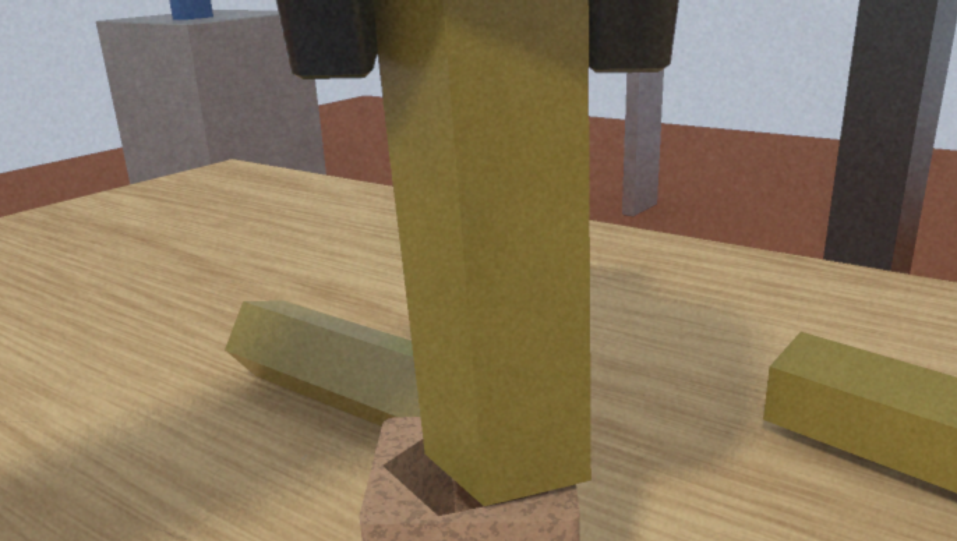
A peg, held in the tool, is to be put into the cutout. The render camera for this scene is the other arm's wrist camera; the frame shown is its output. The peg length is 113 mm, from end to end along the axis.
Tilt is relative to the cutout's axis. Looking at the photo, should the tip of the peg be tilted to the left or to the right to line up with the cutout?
To the left.
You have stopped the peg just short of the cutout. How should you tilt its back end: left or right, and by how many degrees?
Right, 2°
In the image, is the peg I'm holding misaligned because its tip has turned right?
Yes
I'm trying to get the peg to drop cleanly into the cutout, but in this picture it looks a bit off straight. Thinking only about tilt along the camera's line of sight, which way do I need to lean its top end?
Away from the camera
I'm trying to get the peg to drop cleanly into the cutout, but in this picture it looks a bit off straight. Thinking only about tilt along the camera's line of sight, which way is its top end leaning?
Toward the camera
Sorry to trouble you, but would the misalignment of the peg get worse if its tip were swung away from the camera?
Yes
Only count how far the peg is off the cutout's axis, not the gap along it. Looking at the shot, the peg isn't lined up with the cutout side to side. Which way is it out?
Right
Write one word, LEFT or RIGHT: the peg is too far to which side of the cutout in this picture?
RIGHT
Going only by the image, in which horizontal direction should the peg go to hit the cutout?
Leftward
